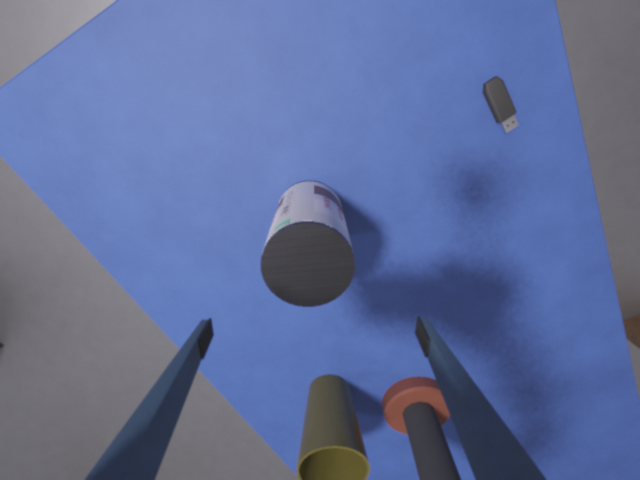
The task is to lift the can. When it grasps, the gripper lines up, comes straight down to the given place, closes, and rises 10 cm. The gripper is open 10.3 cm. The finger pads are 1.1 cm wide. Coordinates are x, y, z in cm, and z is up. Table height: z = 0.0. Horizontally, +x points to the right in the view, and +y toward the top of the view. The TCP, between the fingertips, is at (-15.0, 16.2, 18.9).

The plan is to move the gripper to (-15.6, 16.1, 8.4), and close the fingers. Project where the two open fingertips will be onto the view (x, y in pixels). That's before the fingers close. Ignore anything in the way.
(242, 243) and (370, 242)

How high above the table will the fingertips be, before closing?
8.4 cm

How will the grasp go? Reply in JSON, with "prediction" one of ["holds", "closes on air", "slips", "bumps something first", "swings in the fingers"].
{"prediction": "holds"}
